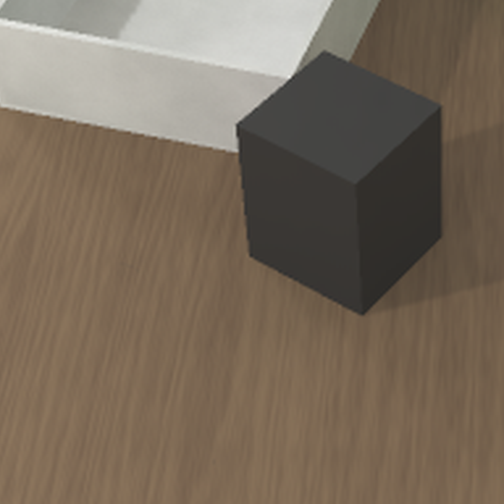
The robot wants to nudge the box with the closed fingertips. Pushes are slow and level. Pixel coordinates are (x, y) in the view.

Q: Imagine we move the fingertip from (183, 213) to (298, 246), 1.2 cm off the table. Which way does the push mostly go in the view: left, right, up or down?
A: right

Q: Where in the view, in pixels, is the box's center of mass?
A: (343, 182)

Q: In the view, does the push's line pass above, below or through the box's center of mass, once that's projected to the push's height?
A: Below it

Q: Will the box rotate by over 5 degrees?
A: Yes
